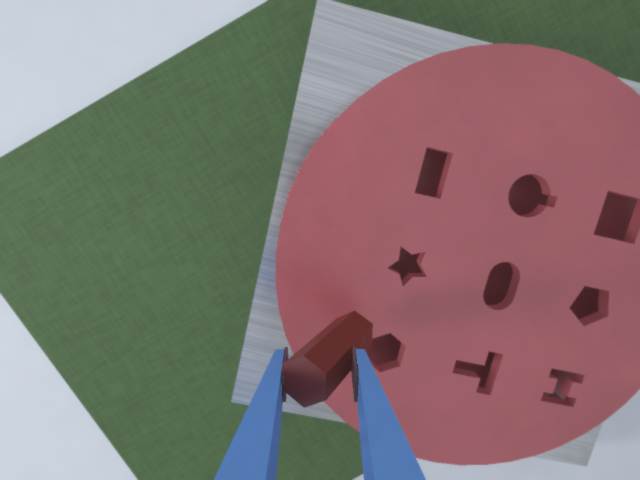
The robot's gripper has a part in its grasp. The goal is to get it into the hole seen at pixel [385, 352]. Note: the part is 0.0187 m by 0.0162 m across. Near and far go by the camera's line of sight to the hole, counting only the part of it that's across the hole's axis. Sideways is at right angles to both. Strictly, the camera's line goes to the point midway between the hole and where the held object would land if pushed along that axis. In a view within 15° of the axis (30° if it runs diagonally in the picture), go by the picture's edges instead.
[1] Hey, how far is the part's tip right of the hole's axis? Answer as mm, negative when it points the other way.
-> -9.2

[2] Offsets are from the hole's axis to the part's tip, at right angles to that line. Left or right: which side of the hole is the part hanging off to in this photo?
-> left
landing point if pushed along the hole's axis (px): (350, 318)

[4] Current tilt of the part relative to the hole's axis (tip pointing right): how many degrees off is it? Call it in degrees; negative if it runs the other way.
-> +26

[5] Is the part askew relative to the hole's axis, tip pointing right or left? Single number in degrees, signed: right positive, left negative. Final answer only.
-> +26
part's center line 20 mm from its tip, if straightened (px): (361, 350)
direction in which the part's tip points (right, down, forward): [0.42, -0.17, 0.89]

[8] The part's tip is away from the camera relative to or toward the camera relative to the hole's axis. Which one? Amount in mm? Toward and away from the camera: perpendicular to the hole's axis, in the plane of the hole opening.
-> 22.0 mm toward

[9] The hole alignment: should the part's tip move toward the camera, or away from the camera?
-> away
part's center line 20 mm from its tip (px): (336, 349)

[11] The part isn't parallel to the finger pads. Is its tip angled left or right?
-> right
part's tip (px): (354, 331)

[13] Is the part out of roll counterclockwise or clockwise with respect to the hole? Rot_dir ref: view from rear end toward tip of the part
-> counterclockwise
